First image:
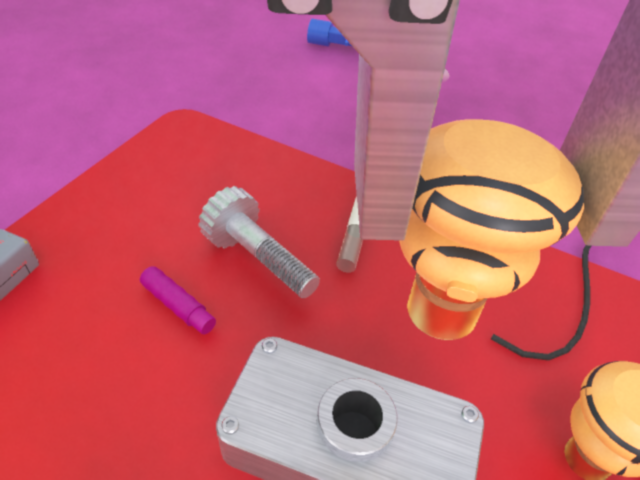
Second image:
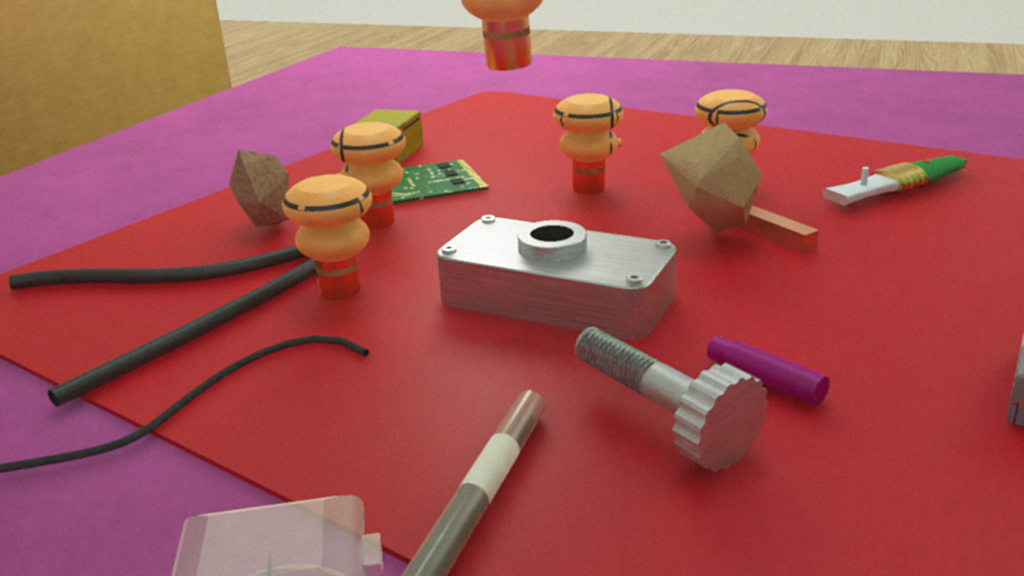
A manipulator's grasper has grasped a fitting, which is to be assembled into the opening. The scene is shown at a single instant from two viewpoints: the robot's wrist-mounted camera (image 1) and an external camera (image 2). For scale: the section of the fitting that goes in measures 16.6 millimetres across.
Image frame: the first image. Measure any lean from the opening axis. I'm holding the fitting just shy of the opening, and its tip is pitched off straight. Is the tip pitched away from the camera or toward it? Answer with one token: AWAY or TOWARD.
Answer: TOWARD
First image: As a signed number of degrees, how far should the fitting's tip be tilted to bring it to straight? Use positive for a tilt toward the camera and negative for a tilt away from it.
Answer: -4°
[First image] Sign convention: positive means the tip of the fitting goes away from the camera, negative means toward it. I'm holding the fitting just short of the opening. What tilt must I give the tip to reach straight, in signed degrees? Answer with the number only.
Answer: 4
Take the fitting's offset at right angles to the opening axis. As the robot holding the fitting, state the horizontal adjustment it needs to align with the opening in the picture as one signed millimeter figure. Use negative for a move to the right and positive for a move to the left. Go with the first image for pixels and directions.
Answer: +14 mm
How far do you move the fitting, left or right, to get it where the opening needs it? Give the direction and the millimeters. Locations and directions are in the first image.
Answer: 14 mm left
